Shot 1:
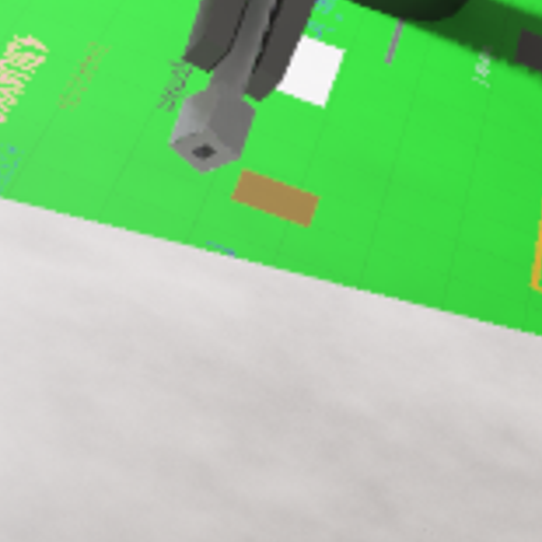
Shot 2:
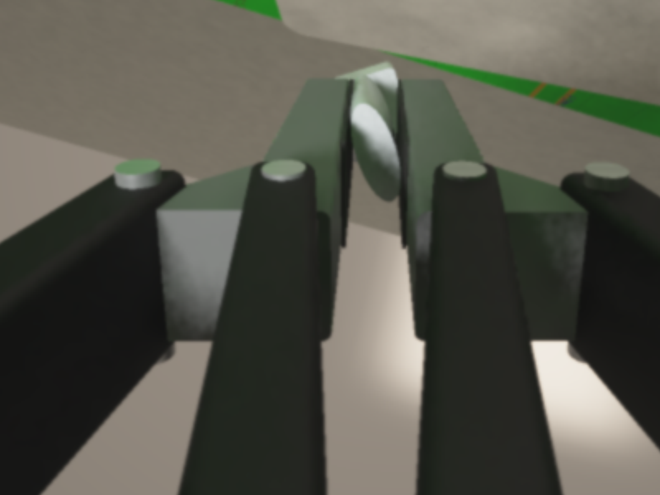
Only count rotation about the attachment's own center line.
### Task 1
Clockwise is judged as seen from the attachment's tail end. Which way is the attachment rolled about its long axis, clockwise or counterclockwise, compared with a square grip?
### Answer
Counterclockwise
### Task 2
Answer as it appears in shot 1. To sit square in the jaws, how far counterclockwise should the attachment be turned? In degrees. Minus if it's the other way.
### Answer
17.8
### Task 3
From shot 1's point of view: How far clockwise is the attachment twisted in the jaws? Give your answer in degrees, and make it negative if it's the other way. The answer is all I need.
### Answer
17.8
